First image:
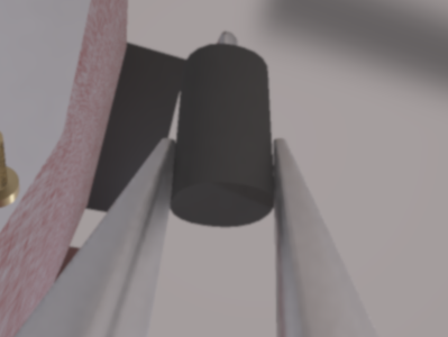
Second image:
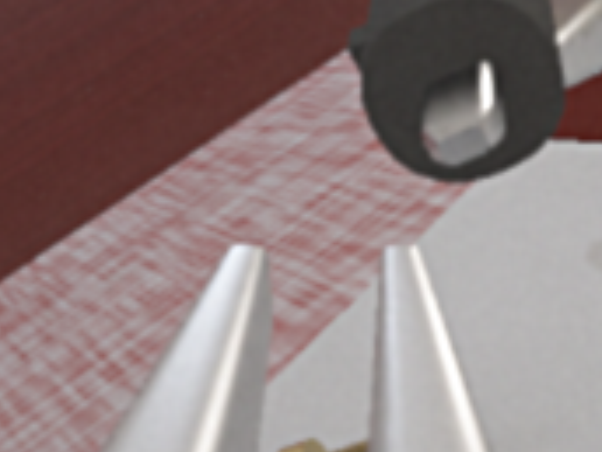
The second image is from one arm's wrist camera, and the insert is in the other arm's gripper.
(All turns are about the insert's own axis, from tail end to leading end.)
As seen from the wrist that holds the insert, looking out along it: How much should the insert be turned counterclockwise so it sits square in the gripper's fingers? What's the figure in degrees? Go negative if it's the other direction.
22

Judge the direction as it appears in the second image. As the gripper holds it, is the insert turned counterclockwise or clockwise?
Counterclockwise

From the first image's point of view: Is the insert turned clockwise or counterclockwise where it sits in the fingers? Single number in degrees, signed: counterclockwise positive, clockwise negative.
-22

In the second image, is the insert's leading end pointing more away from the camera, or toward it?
Toward
